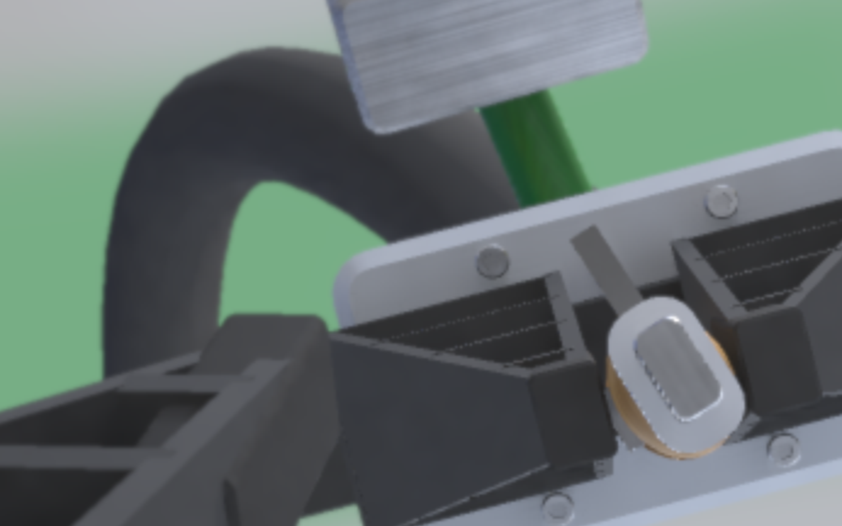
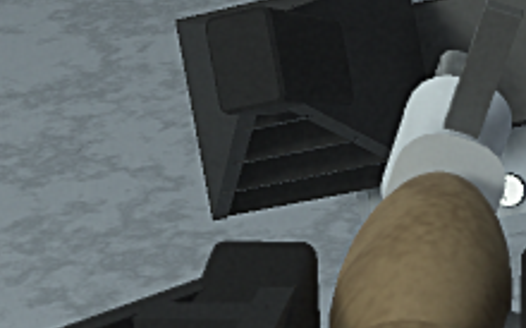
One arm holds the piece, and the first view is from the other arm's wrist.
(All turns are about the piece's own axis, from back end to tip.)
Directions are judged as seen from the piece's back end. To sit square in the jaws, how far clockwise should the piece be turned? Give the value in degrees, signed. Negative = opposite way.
-18

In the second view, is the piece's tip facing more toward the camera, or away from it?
Away

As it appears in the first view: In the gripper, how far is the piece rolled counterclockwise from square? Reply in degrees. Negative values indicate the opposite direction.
18
